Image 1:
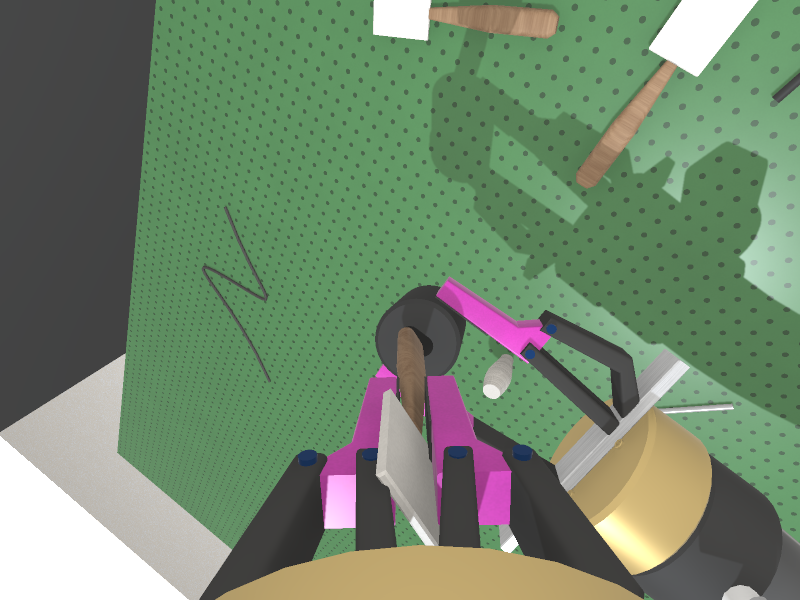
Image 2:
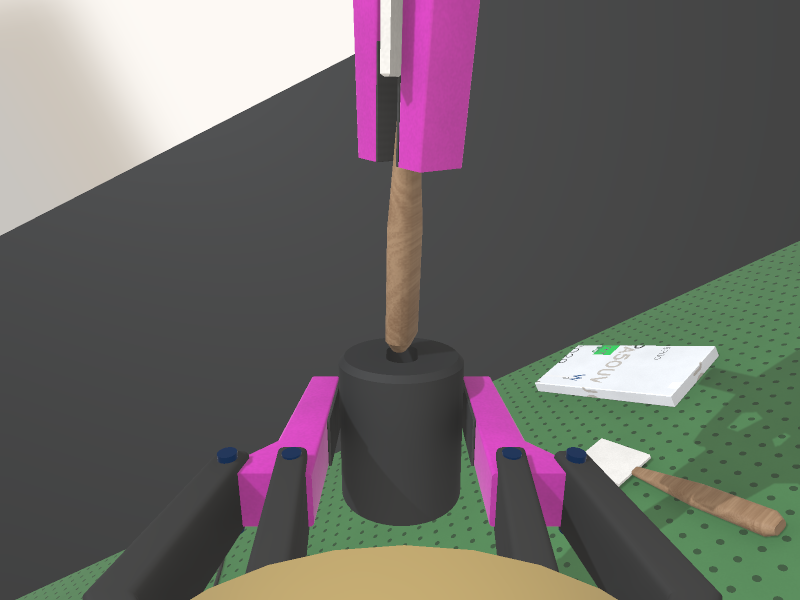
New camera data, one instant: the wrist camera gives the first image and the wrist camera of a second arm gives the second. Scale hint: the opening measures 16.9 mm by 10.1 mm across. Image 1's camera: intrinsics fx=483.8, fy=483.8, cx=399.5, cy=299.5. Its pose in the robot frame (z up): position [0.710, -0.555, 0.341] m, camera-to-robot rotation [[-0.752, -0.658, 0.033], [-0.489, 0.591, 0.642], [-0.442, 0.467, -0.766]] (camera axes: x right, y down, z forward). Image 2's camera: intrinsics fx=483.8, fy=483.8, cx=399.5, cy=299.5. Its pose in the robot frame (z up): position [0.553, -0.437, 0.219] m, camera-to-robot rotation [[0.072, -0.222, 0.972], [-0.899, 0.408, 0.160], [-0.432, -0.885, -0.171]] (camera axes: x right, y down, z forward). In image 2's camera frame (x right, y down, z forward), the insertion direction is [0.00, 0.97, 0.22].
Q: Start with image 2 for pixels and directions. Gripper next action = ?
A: Swing the held spatula handle's rear end 12° away from the camera, pivoting on its leading end. Twist it 23° counterclockwise, as seen from its rear end. Move the held spatula handle 3 mm toward the camera. Then push it straight in.
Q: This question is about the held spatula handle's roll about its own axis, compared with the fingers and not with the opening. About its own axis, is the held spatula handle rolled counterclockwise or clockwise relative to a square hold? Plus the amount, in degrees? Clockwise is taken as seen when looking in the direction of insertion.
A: Counterclockwise, 29°
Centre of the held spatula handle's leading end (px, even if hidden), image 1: [410, 338]
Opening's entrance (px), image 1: [416, 341]
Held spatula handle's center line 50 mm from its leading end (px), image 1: [412, 386]
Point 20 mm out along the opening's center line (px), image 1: [408, 353]
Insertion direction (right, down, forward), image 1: [0.19, -0.17, 0.97]
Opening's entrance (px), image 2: [402, 353]
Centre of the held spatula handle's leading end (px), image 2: [401, 346]
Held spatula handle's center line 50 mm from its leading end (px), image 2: [406, 191]
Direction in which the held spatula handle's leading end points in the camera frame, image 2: [-0.03, 0.91, 0.41]
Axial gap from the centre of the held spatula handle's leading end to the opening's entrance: 2 mm
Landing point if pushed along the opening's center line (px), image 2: [401, 350]
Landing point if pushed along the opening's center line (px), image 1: [410, 337]
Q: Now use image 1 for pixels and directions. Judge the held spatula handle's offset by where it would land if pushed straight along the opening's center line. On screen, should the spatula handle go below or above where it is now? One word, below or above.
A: below
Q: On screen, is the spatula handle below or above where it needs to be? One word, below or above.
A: above
